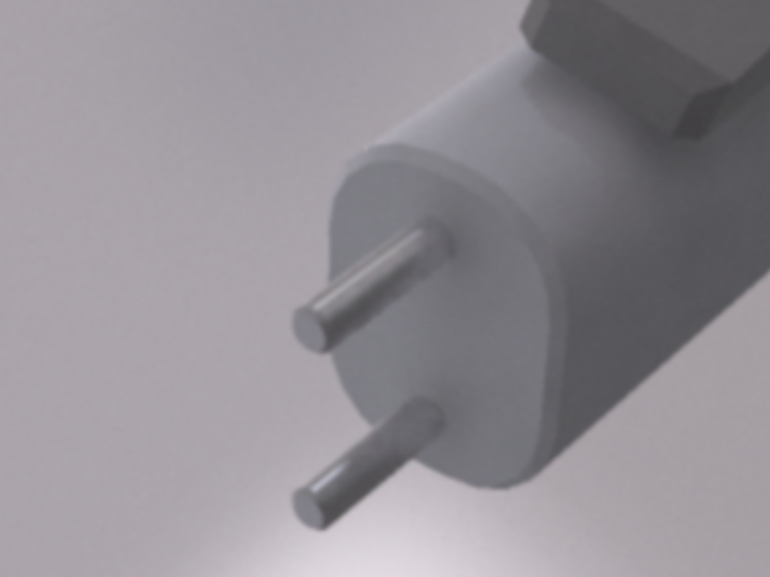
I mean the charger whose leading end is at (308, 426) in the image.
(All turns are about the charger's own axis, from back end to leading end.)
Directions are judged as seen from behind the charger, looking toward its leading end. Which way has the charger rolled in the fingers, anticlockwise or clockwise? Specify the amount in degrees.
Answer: 17° clockwise

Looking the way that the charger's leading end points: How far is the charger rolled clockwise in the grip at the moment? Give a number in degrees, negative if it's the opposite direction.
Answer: 17

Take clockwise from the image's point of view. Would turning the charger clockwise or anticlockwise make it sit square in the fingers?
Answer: clockwise
